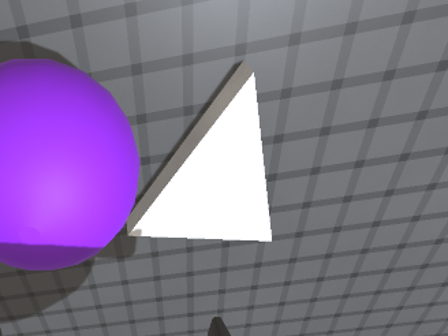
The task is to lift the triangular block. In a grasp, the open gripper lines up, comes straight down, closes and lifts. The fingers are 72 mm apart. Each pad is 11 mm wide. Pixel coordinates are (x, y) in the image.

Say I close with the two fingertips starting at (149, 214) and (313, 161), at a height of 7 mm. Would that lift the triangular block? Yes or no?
No
